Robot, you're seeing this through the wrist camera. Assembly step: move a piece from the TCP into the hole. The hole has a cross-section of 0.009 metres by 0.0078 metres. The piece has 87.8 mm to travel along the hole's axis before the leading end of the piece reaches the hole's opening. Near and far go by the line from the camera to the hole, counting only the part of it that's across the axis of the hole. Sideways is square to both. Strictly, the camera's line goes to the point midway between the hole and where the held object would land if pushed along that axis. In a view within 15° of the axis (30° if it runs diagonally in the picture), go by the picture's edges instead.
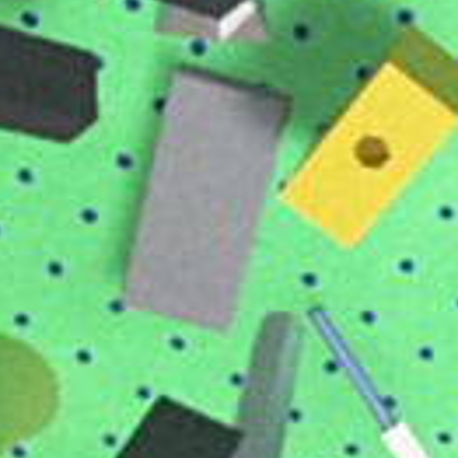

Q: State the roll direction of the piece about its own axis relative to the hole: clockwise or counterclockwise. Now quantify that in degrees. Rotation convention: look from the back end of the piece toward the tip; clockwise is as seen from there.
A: Counterclockwise, 12 deg
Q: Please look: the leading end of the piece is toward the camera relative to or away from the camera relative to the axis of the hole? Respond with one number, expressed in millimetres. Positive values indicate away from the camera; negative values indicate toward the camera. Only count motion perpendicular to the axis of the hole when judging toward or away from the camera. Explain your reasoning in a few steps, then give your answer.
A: Tip at [281, 329], hole at [371, 152]
Gap along the axis ≈ 87.8 mm
Pushed straight in, it lands at [366, 158]
Its miss has a component of 8.2 px away from the camera
Scale that way ≈ 4.12 px/mm
Offset = 8.2 / 4.12 = 2.0 mm
Answer: 2.0
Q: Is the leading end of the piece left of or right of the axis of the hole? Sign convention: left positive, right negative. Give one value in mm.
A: 0.3
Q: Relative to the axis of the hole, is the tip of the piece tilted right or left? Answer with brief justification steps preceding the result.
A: Tip at [281, 329]
30 mm back along its center line: [257, 433]
If it were straight, that would be at [235, 420]
The difference has a component of 25.5 px right
At about 6.95 px/mm, that's 25.5 / 6.95 = 3.7 mm
Its back end leans asin(3.7 / 30) = 7° that way, so its tip points left
Answer: Left
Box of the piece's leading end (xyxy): [260, 312, 302, 346]
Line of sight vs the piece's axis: 31 deg
